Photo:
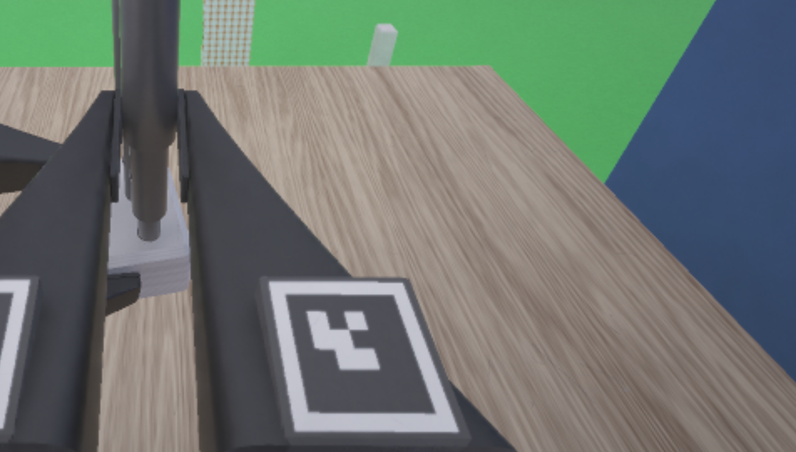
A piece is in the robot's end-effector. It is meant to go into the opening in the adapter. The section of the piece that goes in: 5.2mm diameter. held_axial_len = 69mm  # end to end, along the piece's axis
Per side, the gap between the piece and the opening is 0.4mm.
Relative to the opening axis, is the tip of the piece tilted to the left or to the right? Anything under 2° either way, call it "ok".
ok
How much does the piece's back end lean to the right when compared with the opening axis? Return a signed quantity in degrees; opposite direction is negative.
0
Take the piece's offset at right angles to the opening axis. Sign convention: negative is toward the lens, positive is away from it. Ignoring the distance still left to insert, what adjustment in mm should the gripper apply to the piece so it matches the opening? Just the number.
2
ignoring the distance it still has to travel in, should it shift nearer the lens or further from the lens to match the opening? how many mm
further from the lens, 2 mm
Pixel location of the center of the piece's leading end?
[149, 232]
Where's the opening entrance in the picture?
[149, 231]
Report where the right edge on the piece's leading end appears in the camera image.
[160, 232]
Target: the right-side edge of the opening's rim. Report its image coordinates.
[161, 231]
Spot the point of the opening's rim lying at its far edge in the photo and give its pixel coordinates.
[149, 221]
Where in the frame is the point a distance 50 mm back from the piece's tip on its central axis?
[149, 64]
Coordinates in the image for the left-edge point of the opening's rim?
[136, 231]
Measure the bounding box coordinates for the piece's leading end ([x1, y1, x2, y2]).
[138, 223, 160, 242]
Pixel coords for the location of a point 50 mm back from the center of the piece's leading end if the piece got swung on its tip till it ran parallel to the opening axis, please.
[149, 64]
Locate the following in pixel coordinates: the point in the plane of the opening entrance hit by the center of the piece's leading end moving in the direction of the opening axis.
[149, 236]
